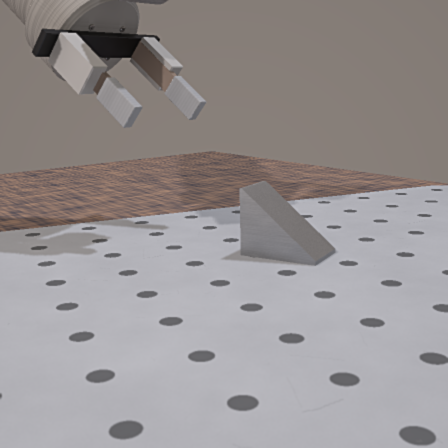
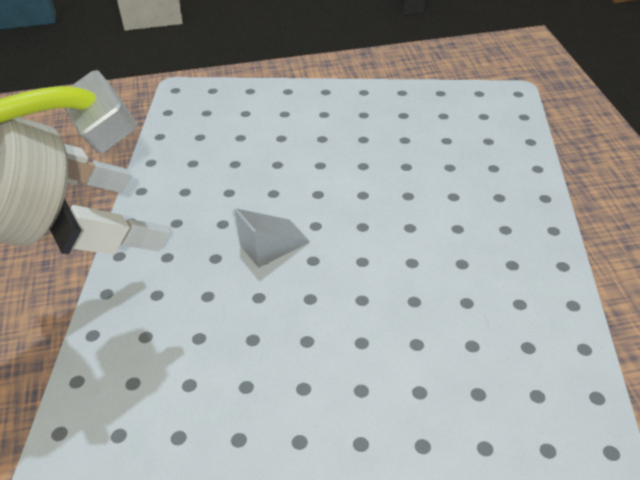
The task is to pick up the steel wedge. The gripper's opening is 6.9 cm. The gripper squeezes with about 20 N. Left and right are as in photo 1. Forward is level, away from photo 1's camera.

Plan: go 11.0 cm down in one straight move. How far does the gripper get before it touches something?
About 8.6 cm
